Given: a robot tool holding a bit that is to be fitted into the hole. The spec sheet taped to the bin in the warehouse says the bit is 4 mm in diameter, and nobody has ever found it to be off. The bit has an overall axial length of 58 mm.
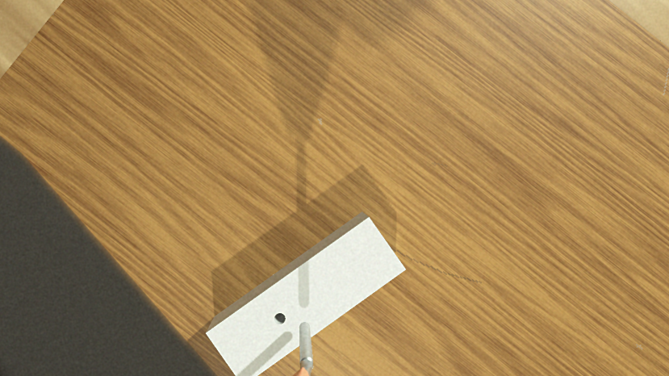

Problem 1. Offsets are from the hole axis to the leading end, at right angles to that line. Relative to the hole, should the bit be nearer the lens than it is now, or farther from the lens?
Nearer
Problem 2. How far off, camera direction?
0.7 mm too far from the camera.
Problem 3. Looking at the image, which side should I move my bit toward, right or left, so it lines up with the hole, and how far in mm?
Left, 9.2 mm
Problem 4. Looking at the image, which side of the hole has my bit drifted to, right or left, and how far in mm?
Right, 9.2 mm
